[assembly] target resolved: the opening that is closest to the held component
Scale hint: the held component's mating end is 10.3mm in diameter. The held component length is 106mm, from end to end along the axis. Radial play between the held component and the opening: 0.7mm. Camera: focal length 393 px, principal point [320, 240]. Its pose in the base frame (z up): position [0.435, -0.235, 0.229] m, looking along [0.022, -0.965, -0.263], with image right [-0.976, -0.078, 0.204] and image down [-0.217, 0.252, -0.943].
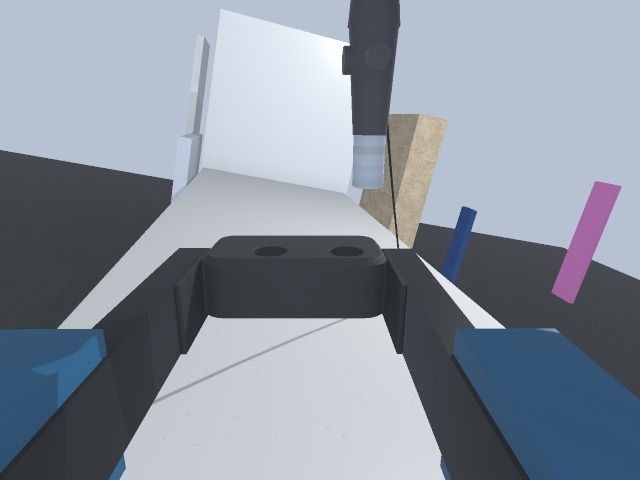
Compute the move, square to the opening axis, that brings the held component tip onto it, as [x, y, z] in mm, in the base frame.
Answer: [6.3, 2.1, -1.3]
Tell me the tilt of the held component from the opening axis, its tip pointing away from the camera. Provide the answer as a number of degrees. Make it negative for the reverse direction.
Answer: 0
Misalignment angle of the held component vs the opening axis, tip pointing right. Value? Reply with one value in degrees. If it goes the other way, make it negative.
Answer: 0
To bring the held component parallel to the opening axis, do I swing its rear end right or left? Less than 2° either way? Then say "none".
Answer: none
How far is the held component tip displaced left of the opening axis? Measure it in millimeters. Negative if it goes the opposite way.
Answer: -6
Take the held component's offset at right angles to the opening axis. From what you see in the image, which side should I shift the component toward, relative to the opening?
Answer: The left
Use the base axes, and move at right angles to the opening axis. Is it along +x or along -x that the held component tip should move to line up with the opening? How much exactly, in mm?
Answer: 6 mm +x
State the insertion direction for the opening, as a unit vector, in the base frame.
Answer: [-0.20, -0.02, -0.98]
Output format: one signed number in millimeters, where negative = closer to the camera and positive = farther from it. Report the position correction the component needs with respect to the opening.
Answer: -2
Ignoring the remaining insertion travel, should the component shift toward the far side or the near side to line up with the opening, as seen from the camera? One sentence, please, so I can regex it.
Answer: It should shift toward the near side.
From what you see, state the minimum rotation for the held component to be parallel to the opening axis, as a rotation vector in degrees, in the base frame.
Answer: [0, 0, 0]
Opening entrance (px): [346, 251]
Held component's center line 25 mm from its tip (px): [370, 108]
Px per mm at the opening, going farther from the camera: 0.9
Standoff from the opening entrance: 22 mm
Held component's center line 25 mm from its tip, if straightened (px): [370, 108]
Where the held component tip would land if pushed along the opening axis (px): [365, 250]
